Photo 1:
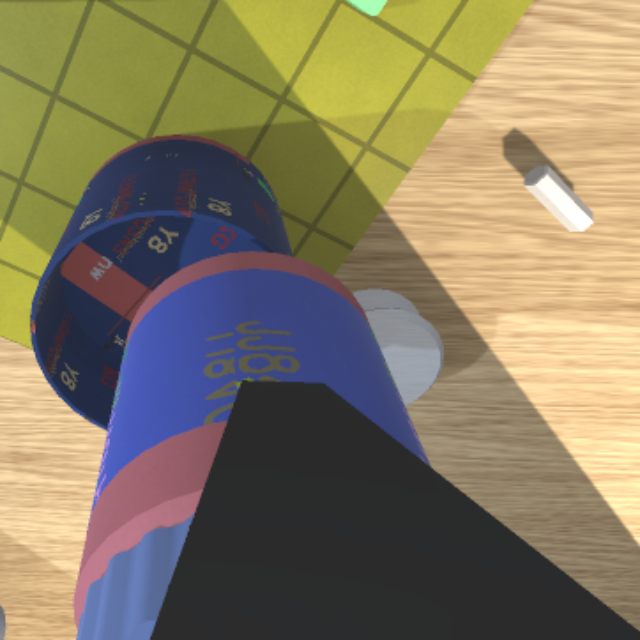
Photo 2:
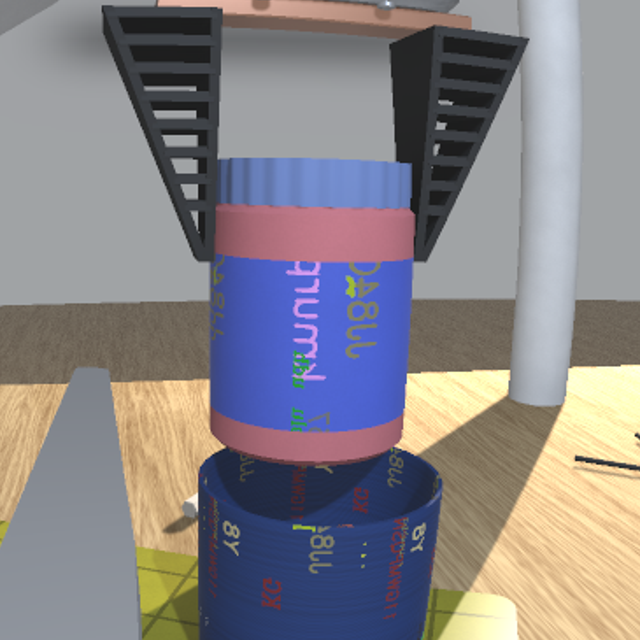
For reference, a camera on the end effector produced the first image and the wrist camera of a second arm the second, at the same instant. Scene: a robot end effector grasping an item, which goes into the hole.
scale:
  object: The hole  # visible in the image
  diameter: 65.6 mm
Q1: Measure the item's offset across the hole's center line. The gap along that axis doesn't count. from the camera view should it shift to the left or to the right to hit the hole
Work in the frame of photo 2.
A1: to the right

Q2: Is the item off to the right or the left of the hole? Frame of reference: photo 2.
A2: It's off to the left.

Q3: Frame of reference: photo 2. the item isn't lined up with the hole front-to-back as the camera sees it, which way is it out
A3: back, away from the camera
